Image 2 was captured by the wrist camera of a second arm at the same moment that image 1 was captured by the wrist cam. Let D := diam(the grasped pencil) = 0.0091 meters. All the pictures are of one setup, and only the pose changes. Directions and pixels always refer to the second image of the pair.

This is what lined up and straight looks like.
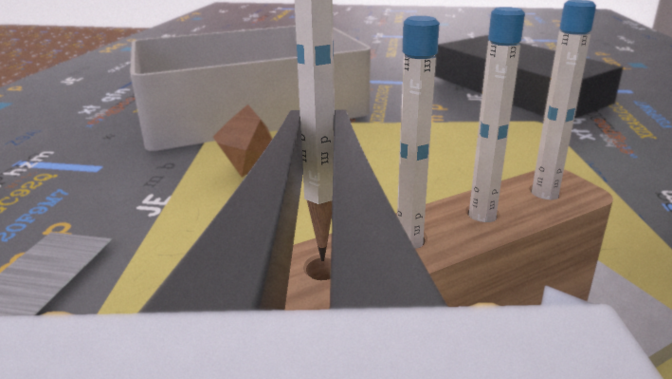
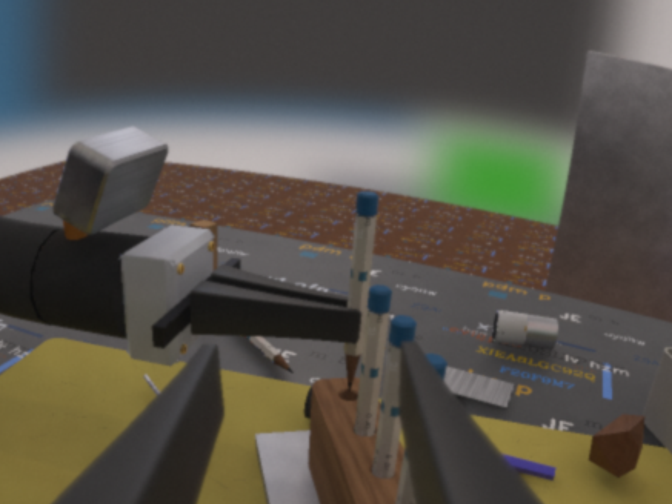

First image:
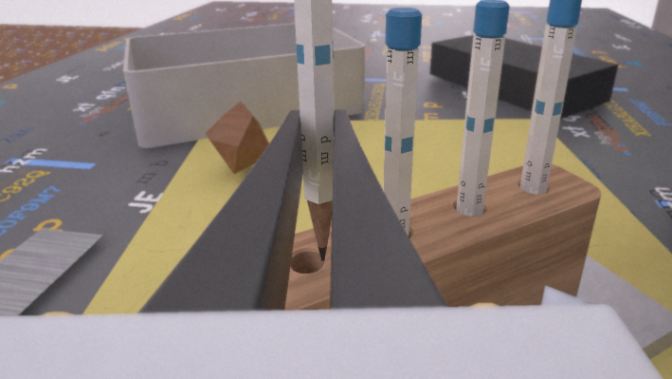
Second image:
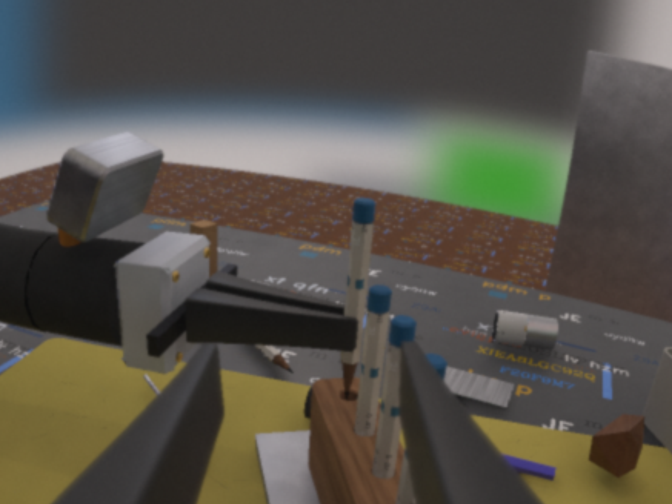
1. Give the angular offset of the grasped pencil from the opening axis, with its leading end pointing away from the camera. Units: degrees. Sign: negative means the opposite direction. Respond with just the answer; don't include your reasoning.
0
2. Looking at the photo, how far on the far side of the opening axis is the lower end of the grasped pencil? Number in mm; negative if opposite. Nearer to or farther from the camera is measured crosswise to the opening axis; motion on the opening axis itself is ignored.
-4.4
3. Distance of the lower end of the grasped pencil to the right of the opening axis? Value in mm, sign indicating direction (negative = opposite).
-1.1
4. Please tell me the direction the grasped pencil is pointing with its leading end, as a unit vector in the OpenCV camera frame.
[-0.08, 0.88, 0.47]
